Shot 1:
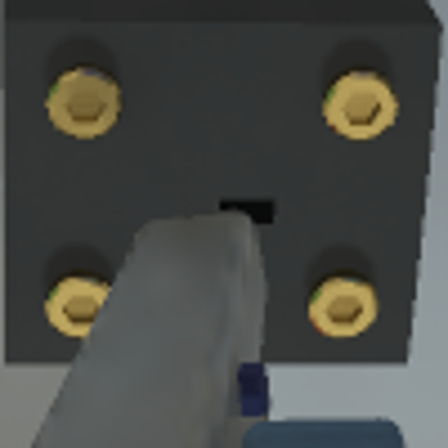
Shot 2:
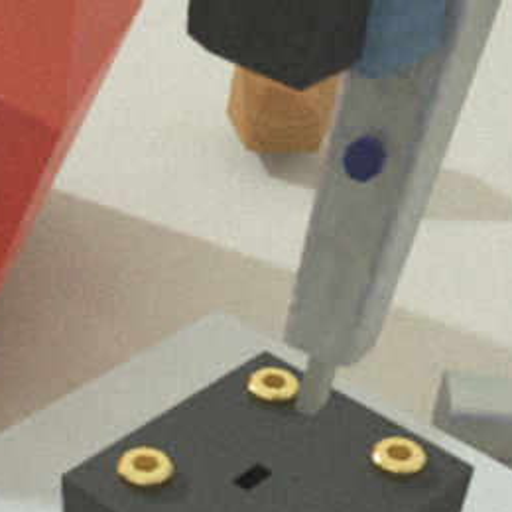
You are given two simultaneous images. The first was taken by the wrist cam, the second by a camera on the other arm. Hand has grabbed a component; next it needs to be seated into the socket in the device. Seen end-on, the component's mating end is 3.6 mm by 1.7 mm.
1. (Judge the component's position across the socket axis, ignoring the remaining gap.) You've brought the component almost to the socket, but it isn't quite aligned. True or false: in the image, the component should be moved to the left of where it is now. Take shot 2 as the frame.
True

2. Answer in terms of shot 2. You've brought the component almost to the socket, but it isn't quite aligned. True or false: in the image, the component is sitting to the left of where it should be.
False

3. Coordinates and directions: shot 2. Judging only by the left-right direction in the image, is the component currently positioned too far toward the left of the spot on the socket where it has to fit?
No

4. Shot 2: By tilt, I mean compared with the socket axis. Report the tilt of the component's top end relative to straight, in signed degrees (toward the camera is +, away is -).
-9.7°

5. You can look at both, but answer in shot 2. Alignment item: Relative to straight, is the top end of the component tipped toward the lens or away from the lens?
The top end is tipped 9.7° away from the lens.

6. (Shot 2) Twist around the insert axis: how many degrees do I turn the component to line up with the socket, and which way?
12.8°, clockwise

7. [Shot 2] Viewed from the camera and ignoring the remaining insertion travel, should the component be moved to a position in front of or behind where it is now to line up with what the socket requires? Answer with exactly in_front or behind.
in_front

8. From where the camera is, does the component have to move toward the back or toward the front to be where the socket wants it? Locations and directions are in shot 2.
front

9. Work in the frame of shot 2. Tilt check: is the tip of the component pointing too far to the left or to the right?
left

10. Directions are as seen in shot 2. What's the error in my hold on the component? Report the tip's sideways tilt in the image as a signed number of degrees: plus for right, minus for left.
-6.6°

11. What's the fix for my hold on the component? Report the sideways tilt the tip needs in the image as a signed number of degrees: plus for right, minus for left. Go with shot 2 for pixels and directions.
6.6°
